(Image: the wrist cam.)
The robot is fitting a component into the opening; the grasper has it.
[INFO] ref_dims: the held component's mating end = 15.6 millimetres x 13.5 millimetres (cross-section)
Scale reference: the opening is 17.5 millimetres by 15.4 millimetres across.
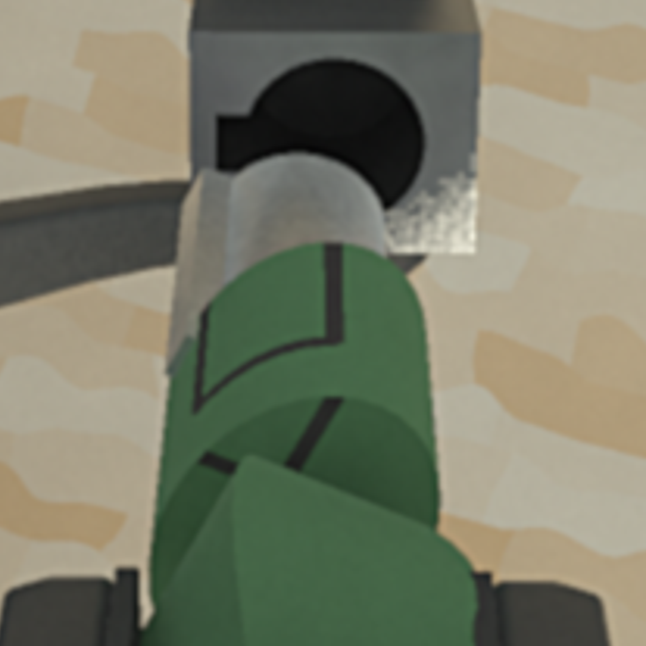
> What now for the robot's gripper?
Swing the component's tail end 5.6 degrees toward the viewer, pivoting on its tip. Turn it 26.0 degrees anticlockwise, as seen from its tail end. Shift the component 3.0 mm to the right and 1.0 mm toward the viewer. Then slide it straight in.
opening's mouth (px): (333,144)
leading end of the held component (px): (297,227)
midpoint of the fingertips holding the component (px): (303,607)
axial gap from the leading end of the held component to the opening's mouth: 14.4 mm
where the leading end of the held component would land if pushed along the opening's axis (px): (297,156)
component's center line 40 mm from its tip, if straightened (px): (298,506)
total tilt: 5.6 degrees
